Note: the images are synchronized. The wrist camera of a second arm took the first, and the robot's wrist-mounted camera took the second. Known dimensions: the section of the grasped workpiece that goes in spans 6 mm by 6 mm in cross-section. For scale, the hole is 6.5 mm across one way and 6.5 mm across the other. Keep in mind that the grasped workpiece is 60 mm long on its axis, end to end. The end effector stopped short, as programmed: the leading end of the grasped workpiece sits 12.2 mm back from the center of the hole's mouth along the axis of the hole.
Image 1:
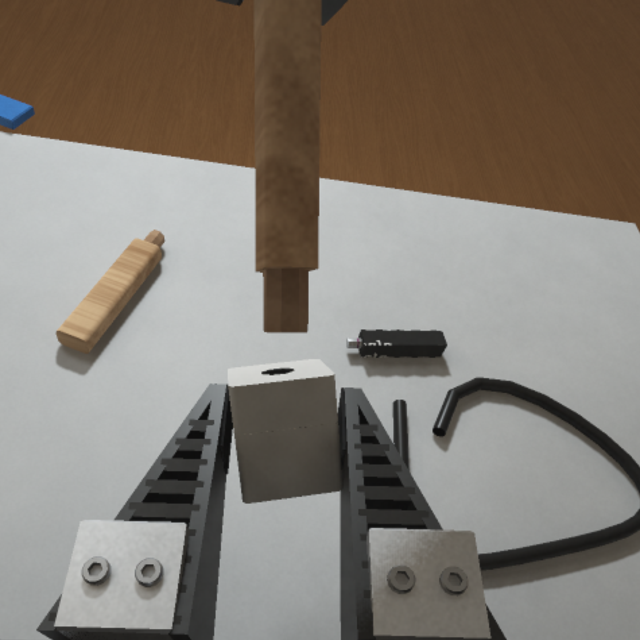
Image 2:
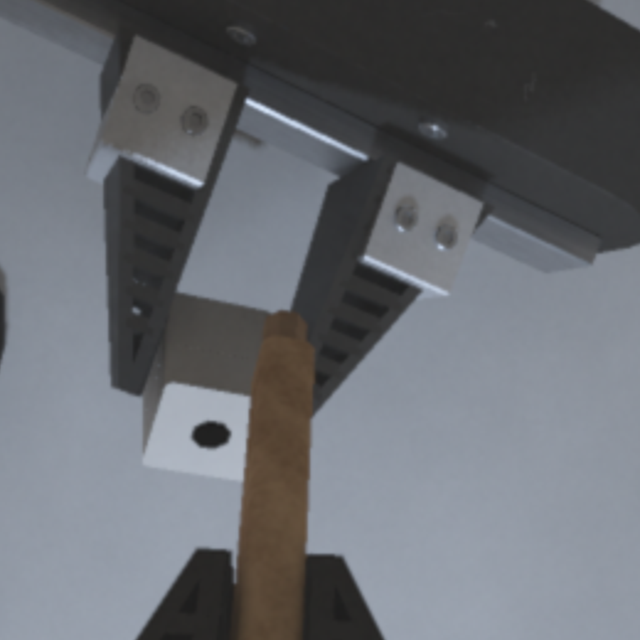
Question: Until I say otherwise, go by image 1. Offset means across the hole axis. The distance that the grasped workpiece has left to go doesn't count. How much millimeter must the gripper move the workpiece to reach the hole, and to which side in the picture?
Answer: 2 mm to the left
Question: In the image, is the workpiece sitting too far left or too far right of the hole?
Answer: Right
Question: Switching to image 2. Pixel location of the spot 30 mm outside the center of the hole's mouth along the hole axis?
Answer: (218, 571)
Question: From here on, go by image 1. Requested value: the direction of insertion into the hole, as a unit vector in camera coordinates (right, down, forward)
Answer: [0.09, 0.97, 0.25]
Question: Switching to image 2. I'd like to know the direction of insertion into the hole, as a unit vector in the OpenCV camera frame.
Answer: [-0.07, -0.81, 0.58]
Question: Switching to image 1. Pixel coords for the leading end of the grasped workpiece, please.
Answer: (285, 332)
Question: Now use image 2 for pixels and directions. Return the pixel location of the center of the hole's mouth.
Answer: (211, 435)
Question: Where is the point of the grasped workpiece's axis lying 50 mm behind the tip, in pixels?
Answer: (266, 622)
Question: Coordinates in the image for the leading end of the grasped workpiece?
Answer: (284, 325)
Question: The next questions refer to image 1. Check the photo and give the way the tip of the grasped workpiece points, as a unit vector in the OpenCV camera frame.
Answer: [-0.01, 0.99, 0.16]
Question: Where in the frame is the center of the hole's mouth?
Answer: (277, 371)
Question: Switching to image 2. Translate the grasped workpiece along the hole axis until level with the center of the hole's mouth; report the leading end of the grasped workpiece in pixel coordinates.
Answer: (278, 272)
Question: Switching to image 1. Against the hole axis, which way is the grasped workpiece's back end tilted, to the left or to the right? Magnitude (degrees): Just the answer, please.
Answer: right, 6 degrees
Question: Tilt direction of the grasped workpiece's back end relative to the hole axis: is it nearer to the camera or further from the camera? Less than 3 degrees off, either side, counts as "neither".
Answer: further
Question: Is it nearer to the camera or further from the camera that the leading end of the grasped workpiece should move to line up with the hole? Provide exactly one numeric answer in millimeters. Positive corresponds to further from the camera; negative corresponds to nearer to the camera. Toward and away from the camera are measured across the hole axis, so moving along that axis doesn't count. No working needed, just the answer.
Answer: 36
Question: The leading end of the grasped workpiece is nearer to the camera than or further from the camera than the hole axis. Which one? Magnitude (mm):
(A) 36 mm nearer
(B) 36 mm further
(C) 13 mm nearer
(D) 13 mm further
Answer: A
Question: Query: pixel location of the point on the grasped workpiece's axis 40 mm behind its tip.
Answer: (286, 23)
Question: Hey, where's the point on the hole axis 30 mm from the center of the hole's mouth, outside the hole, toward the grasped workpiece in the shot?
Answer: (262, 220)
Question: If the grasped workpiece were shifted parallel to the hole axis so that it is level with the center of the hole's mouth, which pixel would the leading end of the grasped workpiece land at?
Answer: (293, 414)
